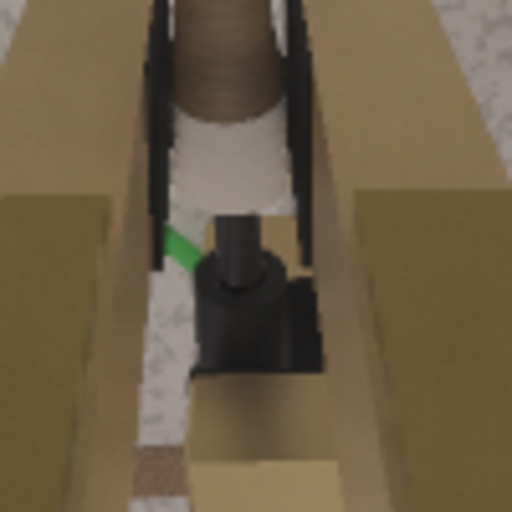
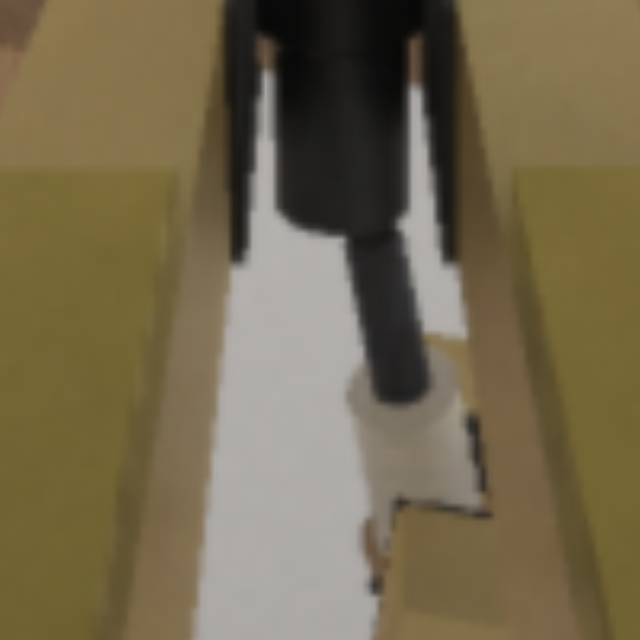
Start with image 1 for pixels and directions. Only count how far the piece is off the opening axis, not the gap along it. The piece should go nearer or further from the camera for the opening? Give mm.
Further, 3 mm.
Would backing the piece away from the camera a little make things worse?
No
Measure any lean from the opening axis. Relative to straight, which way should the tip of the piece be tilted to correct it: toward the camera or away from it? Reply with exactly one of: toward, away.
toward
